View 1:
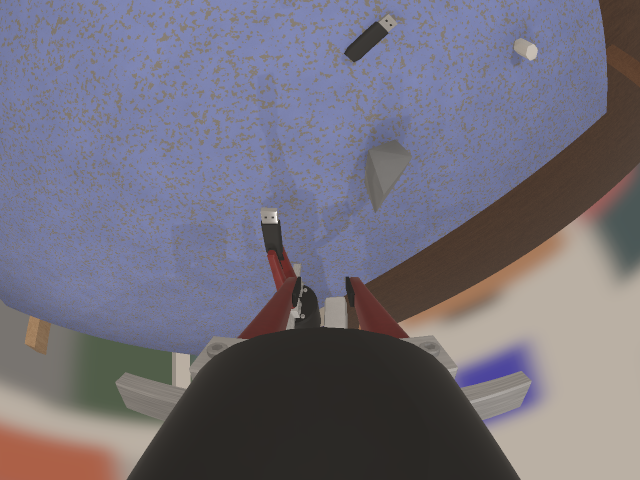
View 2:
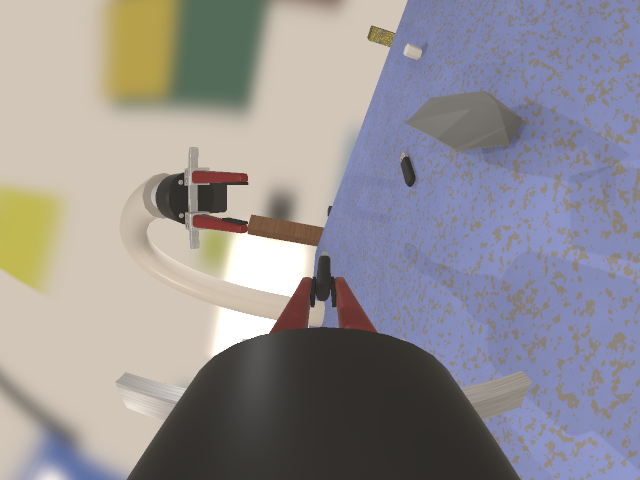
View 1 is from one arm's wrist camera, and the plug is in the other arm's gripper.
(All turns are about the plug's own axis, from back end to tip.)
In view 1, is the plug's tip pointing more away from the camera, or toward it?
Toward

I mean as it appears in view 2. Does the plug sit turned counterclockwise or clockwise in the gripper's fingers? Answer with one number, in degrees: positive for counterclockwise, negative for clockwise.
-3
